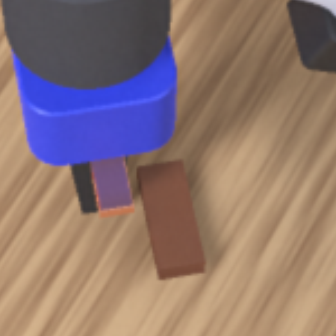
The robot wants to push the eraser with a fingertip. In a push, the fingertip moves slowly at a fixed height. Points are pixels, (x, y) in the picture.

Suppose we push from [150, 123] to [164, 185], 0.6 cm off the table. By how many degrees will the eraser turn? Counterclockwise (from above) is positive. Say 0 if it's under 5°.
0
